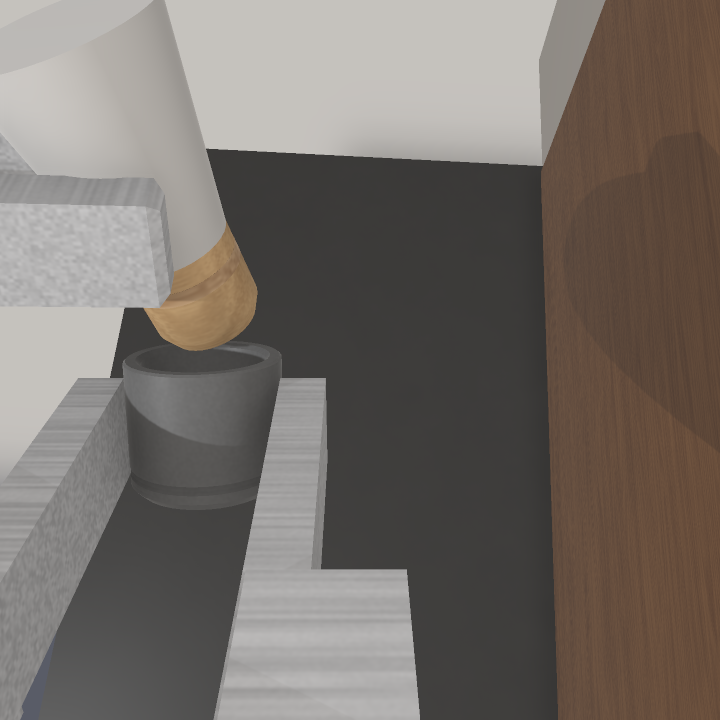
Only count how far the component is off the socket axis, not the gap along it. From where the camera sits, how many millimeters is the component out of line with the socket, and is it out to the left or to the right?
2.1 mm, to the right

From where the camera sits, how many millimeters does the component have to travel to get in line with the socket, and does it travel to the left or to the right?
2.1 mm, to the left

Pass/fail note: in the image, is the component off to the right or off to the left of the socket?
Off to the right

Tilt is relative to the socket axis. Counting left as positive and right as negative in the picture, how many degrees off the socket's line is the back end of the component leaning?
21°

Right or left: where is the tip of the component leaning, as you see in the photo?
right

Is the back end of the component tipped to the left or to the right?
left

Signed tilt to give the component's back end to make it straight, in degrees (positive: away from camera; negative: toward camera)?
+27°

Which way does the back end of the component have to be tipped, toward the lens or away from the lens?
Away from the lens

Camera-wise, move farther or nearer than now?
Nearer
